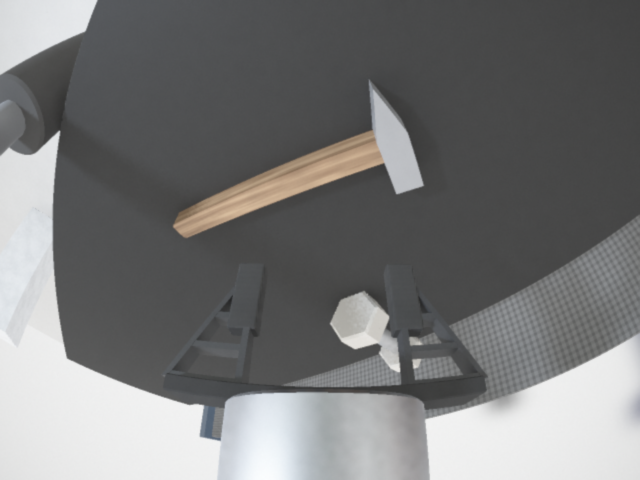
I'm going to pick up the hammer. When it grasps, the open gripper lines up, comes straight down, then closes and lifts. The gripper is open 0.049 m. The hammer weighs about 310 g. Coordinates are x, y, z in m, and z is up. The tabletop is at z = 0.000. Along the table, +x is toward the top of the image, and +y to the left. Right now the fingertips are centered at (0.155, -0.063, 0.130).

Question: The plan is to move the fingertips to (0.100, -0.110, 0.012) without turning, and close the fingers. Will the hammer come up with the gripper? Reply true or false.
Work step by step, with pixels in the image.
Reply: Open fingertips: (354, 193) and (412, 194)
Their height above the table: 0.012 m
Way in: clear.
Between the pads: nothing. They close 0.006 m to the side of it.
Answer: false

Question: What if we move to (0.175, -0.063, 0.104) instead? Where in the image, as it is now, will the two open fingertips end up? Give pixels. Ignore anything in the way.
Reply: (269, 191) and (383, 191)

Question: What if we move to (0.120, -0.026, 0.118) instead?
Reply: (214, 287) and (301, 290)
